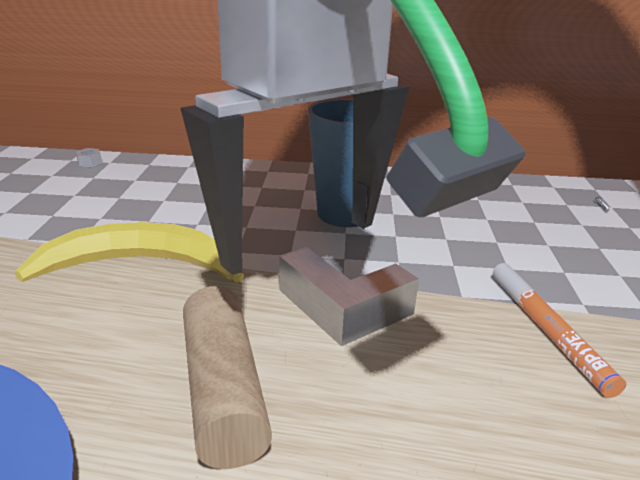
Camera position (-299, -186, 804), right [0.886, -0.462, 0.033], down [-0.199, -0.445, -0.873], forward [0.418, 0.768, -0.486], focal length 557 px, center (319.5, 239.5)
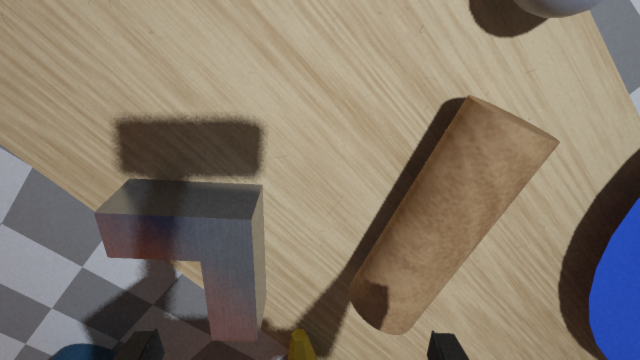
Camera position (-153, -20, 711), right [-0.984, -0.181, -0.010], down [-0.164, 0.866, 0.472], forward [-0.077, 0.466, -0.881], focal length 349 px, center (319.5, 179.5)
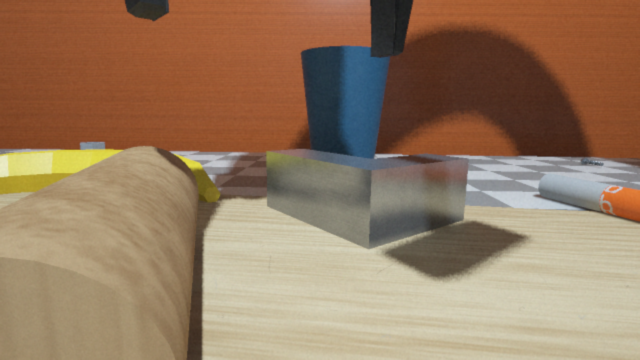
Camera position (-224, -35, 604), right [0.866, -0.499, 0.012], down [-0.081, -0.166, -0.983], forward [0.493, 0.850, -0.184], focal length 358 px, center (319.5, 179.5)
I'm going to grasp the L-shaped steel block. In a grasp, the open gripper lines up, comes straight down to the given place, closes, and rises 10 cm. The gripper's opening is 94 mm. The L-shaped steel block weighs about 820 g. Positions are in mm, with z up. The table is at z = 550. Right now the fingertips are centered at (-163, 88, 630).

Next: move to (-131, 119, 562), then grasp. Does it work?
Yes

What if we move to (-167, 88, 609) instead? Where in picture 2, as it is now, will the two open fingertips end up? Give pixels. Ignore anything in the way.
(192, 298) and (425, 299)

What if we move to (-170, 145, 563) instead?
(222, 306) and (379, 307)

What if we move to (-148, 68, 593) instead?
(157, 226) and (384, 227)

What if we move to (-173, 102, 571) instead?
(226, 262) and (407, 263)
